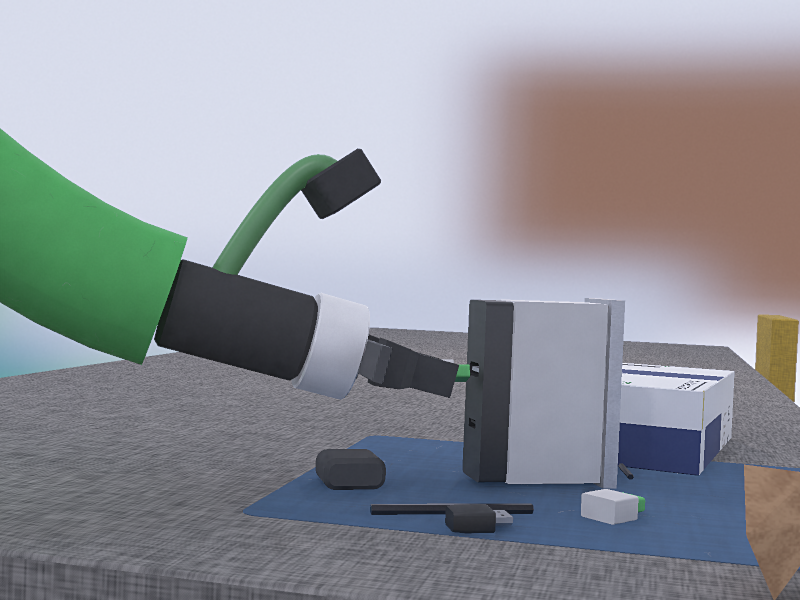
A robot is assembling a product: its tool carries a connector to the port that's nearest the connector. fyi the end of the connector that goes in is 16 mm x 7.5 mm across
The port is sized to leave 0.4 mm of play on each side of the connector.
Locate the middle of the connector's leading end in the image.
[467, 373]
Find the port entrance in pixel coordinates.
[474, 369]
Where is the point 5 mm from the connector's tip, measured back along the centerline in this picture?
[459, 373]
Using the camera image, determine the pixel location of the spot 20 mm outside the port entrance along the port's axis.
[441, 368]
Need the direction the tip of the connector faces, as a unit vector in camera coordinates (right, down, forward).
[0.99, 0.00, 0.10]
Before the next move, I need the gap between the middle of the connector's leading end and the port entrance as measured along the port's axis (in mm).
4.7 mm
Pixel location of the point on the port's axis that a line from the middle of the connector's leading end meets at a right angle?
[466, 369]
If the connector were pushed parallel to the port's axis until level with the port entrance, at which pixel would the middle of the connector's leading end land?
[475, 373]
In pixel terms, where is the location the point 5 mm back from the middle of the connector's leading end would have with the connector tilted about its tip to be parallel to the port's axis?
[459, 373]
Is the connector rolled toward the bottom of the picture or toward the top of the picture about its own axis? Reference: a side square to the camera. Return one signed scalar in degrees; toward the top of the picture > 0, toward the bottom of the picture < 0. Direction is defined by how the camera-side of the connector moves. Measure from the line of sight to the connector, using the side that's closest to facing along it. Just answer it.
11.7
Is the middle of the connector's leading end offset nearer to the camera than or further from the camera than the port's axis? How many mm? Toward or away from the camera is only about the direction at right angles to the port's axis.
nearer, 2.5 mm
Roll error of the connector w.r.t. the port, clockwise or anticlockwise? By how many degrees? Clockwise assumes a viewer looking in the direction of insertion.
anticlockwise, 17.9°
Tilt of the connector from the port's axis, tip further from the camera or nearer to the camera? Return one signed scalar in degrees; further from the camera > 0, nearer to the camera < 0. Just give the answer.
-7.9
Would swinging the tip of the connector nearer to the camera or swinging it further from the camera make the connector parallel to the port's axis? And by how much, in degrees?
further, 7.9°
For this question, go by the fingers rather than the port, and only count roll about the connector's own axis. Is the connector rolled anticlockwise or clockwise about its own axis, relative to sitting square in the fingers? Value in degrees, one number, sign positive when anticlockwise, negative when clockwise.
18.0
